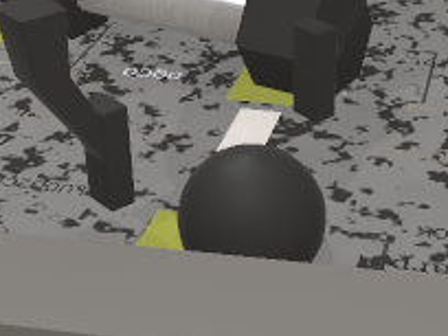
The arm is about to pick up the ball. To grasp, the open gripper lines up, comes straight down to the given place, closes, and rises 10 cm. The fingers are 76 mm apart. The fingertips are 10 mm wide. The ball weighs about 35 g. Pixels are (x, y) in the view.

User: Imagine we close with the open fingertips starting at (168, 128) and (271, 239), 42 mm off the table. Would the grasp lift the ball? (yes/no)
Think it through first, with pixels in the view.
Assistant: Way in: clear.
The fingers overlap it by 5 mm from their tips.
They meet a corner or a slope.
That's too steep for friction to hold.
Answer: no
